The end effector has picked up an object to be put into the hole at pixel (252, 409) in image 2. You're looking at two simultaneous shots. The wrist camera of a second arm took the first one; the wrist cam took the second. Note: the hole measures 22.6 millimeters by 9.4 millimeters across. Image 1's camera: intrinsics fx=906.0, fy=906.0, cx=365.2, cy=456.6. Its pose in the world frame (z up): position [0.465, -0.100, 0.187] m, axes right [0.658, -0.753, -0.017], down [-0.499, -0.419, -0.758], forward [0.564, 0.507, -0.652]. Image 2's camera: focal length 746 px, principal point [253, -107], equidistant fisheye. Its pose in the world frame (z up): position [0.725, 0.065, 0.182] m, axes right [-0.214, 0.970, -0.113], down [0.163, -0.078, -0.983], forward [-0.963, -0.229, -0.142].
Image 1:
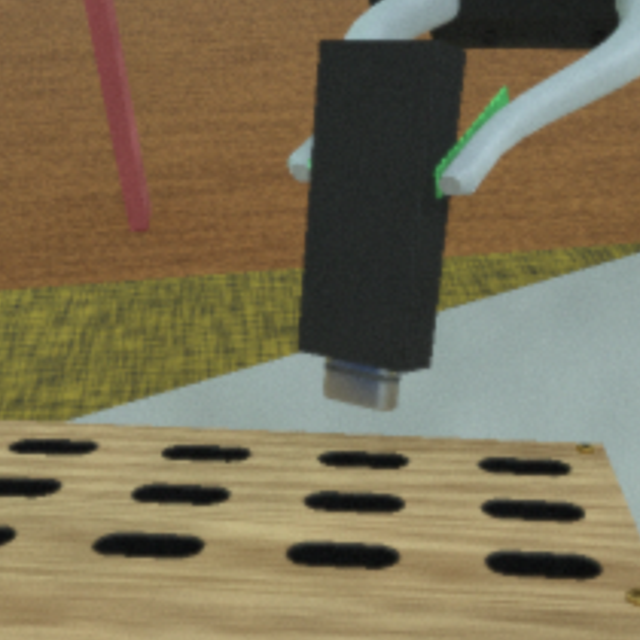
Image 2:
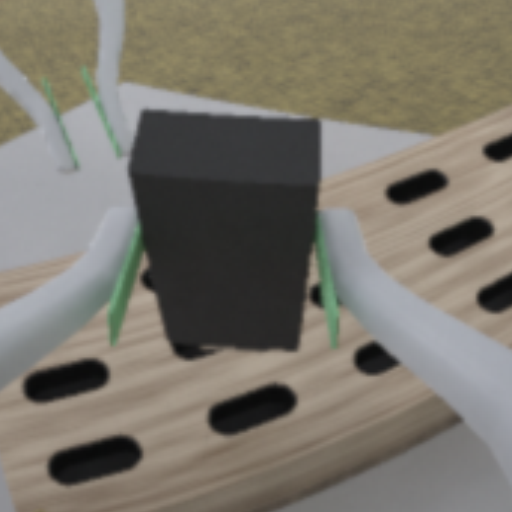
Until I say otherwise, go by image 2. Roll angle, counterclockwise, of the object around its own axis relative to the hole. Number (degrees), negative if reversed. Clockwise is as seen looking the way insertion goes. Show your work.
Across its tip, its midline runs from [196, 336] to [275, 341]
Matched to the hole, that would run from [198, 353] to [271, 325]
So it's rolled about 29° clockwise
=> -29
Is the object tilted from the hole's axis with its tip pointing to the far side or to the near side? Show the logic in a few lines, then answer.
Tip at [235, 339]
50 mm back along its center line: [230, 238]
If it were straight, that would be at [234, 208]
The difference has a component of 28.1 px to the near side
At about 3.87 px/mm, that's 28.1 / 3.87 = 7.3 mm
Its rear end leans asin(7.3 / 50) = 8° that way, so its tip points to the far side
=> far side
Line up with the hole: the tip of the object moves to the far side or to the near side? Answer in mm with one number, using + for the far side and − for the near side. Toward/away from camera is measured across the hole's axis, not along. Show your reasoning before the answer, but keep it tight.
Image 2: tip at [235, 339], hole at [252, 409]
Image 1: tip at [359, 402], hole at [363, 459]
Let g be the gap along the axis, d the offset away from image 2's camera, and s the offset to the right in image 2
s ≈ -4.4 mm
In image 2 it looks 17.6 mm out along the axis: 0.44 g + 0.9 d + 0.02 s = 17.6
In image 1 it looks 13.7 mm out along the axis: 0.92 g - 0.35 d + 0.2 s = 13.7
Solving: g = 19.7 mm, d = 10.0 mm
=> -10.0
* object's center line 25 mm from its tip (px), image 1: [368, 297]
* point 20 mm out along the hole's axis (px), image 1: [364, 386]
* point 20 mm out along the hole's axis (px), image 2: [253, 373]
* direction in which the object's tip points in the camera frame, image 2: [0.00, 0.84, 0.54]
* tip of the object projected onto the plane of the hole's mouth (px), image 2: [235, 376]
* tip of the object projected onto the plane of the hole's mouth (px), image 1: [358, 477]
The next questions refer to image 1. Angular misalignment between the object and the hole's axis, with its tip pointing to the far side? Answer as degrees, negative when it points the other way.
-7
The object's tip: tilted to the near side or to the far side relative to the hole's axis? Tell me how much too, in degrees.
7 degrees to the near side
